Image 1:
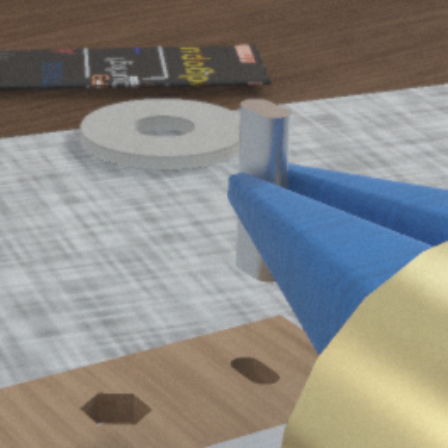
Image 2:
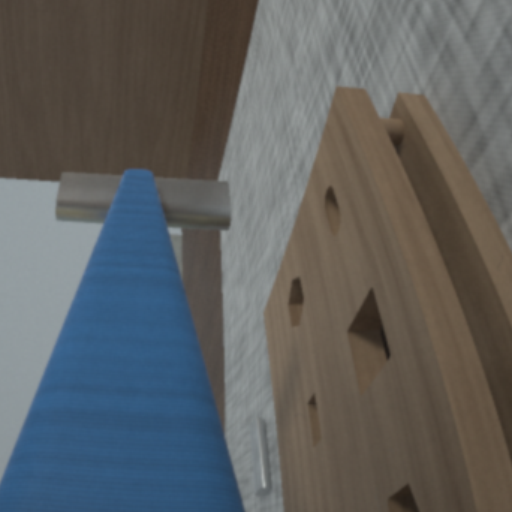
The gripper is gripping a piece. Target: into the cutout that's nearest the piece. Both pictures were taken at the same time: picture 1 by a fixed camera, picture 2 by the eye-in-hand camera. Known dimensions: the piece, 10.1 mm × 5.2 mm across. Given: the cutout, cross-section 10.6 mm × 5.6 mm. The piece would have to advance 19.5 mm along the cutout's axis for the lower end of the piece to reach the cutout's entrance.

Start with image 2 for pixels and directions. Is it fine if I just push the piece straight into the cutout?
Yes. It's lined up and straight, so slide it straight in.
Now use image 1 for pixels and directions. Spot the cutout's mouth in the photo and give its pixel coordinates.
[254, 370]
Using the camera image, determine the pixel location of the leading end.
[258, 270]
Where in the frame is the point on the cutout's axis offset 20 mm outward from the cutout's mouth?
[258, 267]
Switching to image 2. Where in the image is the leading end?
[227, 205]
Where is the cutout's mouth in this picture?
[332, 210]
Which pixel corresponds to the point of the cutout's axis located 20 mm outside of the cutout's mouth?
[225, 205]
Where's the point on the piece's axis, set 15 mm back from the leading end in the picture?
[142, 201]
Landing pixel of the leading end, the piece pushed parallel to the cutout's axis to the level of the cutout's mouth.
[332, 210]
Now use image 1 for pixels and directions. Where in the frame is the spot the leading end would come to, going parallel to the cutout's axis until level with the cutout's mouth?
[255, 370]
